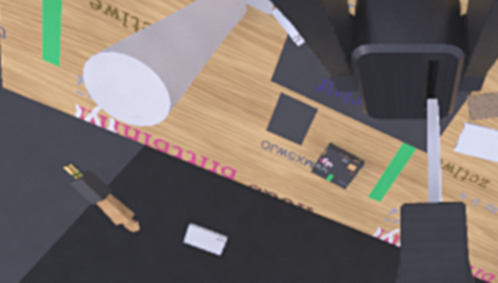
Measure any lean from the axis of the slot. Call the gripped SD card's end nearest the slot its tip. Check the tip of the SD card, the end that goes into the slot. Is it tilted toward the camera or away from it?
Away from it

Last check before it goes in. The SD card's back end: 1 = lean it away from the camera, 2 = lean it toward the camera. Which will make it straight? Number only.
1

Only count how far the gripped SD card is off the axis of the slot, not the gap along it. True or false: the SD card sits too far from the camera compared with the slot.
False

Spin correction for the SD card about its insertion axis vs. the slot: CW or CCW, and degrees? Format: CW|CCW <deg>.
CW 5.6
